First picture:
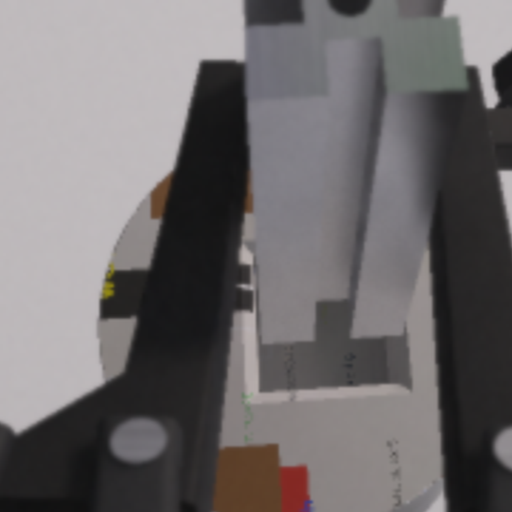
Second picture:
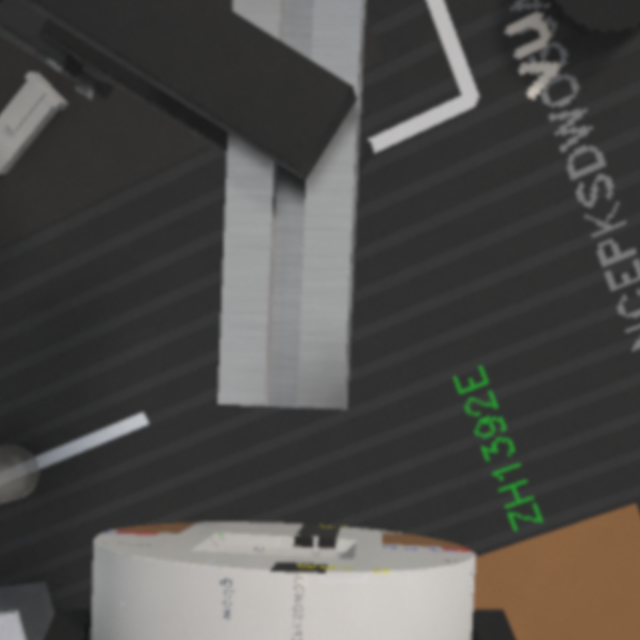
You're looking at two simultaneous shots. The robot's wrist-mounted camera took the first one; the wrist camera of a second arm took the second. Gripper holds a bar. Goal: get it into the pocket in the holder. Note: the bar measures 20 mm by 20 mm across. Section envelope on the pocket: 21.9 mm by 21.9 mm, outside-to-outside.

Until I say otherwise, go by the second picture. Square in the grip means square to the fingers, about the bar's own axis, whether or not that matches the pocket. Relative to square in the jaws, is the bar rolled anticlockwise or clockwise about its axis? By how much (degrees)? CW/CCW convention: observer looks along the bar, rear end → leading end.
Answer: anticlockwise, 5 degrees
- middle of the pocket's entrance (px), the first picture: (324, 314)
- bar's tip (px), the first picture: (327, 270)
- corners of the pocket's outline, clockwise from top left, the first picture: (252, 251), (386, 243), (399, 380), (258, 389)
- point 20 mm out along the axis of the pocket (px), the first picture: (327, 277)
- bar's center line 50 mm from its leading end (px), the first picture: (338, 140)
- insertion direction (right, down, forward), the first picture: [-0.03, 0.51, 0.86]
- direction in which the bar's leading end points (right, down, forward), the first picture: [-0.03, 0.51, 0.86]
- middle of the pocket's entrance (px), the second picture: (279, 544)
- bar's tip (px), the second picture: (286, 407)
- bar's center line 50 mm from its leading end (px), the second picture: (298, 104)
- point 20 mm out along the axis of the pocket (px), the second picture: (284, 427)
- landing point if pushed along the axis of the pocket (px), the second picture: (280, 544)
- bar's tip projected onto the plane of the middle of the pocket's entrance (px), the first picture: (323, 313)
